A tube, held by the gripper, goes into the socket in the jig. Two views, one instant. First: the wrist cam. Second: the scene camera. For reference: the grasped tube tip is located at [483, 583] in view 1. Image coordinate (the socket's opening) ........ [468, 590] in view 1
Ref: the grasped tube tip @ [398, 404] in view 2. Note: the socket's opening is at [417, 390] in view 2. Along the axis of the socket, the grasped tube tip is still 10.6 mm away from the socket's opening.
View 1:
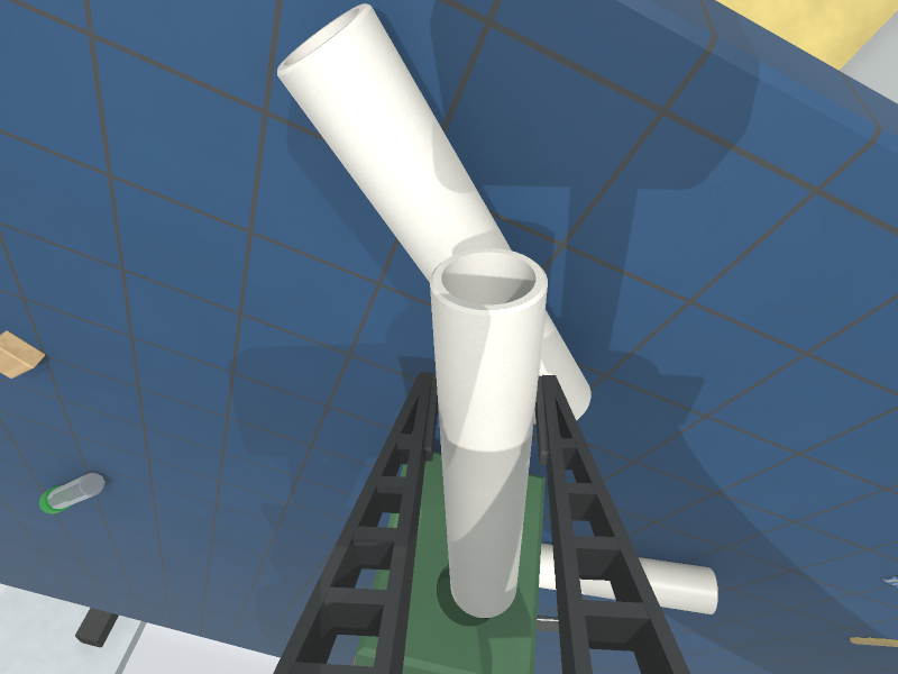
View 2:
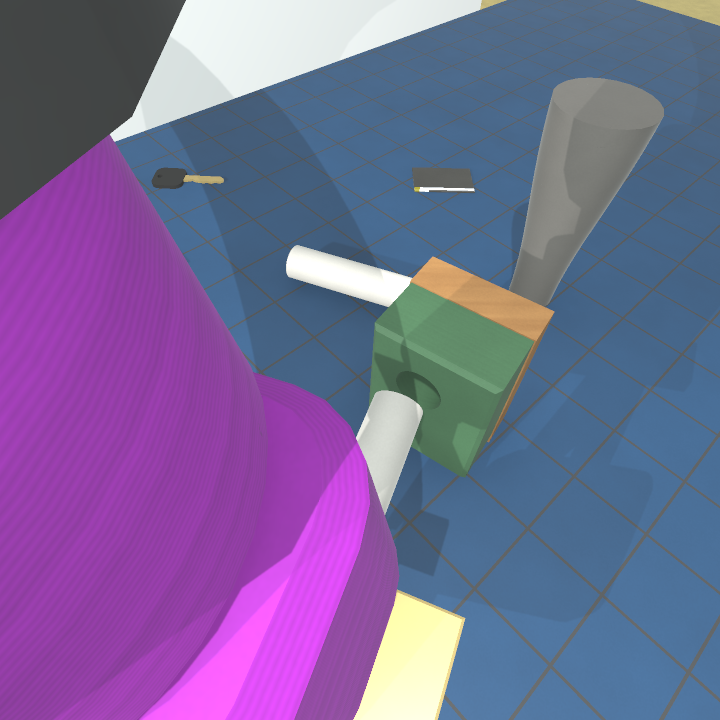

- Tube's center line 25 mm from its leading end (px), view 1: [484, 542]
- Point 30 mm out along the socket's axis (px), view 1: [487, 562]
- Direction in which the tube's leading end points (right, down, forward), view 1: [0.03, 0.76, 0.64]
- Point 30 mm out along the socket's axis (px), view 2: [378, 443]
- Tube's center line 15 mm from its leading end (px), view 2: [385, 437]
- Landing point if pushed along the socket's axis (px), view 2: [411, 387]
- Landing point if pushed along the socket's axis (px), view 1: [476, 592]
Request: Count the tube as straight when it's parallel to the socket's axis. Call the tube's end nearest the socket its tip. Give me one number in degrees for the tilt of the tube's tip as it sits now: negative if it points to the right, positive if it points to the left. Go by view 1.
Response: -11°
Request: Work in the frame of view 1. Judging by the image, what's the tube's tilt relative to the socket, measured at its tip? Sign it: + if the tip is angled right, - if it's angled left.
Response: 11°
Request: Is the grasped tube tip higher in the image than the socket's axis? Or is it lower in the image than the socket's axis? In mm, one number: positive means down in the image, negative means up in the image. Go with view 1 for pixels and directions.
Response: 0
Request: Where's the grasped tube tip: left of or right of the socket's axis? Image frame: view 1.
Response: Right
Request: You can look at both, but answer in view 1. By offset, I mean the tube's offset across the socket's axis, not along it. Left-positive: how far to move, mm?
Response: 3 mm
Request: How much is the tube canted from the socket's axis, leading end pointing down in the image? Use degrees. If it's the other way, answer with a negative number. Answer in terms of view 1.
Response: 10
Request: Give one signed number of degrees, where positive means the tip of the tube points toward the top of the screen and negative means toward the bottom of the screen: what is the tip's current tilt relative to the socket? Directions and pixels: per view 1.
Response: -10
